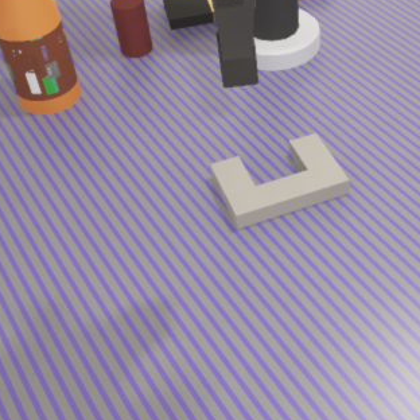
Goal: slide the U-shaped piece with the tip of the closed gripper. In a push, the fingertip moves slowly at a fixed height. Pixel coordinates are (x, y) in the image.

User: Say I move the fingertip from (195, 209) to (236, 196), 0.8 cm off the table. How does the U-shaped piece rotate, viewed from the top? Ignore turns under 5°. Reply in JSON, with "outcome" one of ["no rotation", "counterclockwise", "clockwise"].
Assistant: {"outcome": "no rotation"}
